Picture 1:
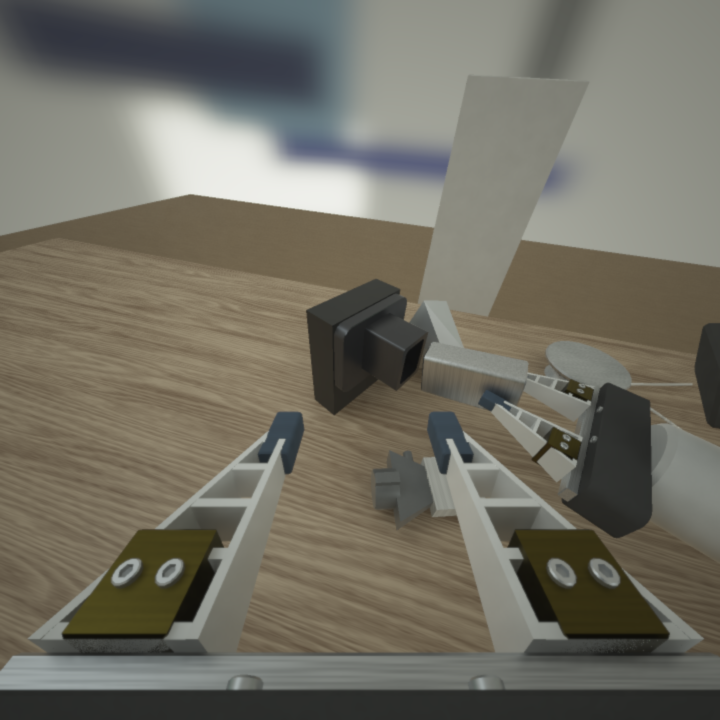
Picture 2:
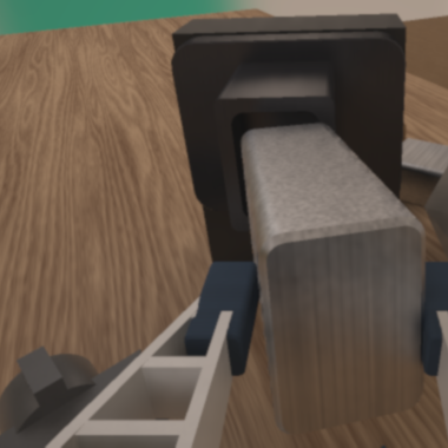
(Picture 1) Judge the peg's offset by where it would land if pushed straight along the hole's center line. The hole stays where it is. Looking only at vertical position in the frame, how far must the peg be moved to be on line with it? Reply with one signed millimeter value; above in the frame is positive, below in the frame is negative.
-3.2 mm

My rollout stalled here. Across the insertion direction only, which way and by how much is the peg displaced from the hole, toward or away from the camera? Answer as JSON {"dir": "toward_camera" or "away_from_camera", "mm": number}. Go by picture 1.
{"dir": "away_from_camera", "mm": 4.0}

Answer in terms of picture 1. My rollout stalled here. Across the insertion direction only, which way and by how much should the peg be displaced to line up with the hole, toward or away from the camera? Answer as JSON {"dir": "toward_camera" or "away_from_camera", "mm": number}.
{"dir": "toward_camera", "mm": 4.0}

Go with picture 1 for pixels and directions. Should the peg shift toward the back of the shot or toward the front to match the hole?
Toward the front

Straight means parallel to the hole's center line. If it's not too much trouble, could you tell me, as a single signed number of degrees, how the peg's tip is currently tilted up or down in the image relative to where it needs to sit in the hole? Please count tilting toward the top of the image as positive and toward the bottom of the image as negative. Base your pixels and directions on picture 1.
-16°

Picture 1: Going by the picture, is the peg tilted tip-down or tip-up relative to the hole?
tip-down

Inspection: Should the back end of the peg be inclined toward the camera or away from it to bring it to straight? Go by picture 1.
The back end should be inclined 3° toward the camera.
